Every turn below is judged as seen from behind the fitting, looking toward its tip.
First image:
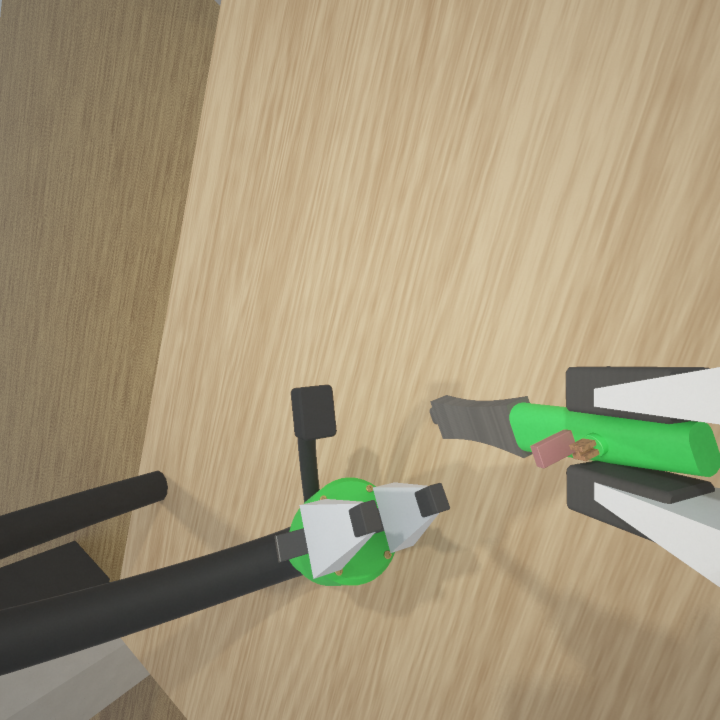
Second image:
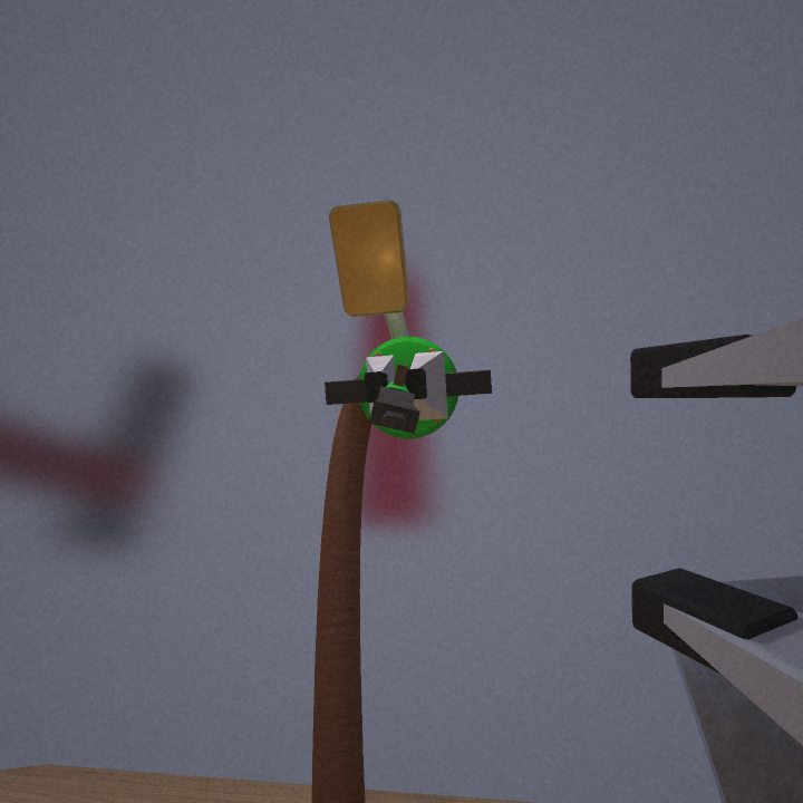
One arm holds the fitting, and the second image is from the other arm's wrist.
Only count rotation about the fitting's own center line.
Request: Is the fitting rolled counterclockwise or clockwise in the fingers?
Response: counterclockwise
